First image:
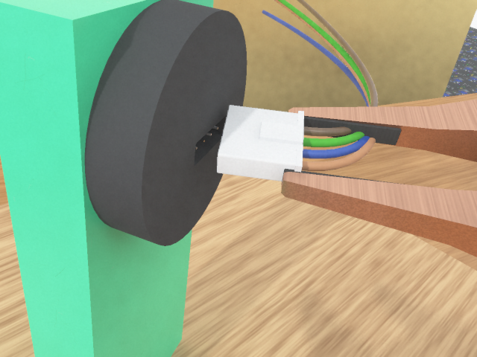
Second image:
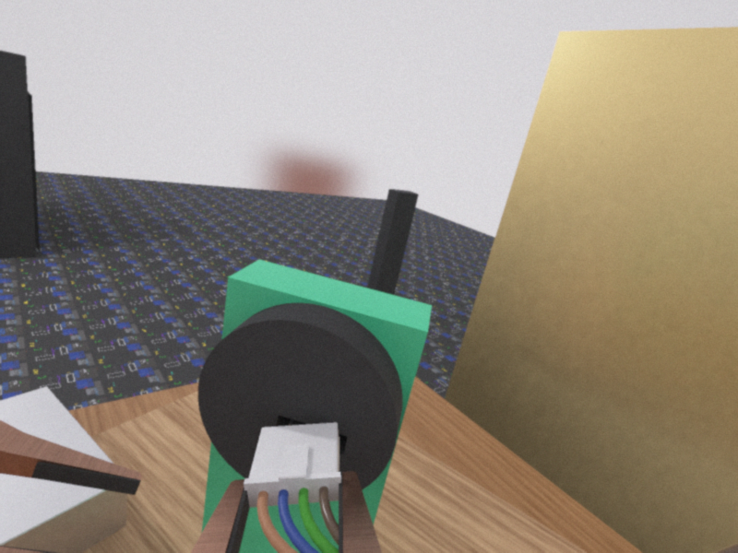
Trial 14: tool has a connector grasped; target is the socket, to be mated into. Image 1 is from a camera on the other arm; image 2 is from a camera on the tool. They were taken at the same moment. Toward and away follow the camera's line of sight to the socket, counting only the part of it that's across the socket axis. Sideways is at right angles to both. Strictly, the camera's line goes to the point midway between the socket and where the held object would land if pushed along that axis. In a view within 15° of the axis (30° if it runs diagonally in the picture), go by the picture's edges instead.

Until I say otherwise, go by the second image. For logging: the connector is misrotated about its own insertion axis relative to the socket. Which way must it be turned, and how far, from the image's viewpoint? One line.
clockwise 13 degrees
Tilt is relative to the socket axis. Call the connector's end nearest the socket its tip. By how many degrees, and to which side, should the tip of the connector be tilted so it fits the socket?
14° to the right
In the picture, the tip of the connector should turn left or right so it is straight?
right
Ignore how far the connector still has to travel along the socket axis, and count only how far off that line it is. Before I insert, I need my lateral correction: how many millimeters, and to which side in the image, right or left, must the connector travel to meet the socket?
3.3 mm, right
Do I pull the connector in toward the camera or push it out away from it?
Push it out away from the camera, 2.6 mm.
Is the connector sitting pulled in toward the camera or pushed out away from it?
Pulled in toward the camera, 2.6 mm.
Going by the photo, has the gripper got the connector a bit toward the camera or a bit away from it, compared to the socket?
A bit toward the camera, 2.6 mm.
